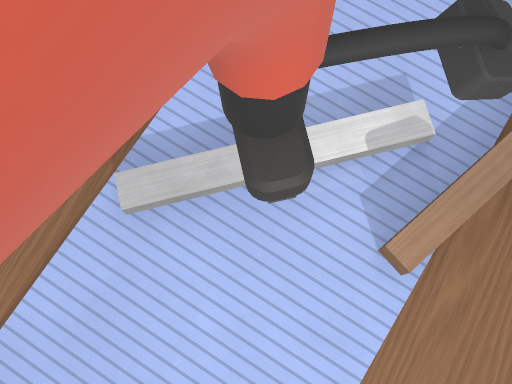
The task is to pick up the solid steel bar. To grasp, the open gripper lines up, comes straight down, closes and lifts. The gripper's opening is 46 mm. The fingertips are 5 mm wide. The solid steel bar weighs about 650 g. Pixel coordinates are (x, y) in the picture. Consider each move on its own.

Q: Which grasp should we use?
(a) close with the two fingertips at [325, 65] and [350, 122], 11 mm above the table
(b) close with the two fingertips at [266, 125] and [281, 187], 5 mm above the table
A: (b)
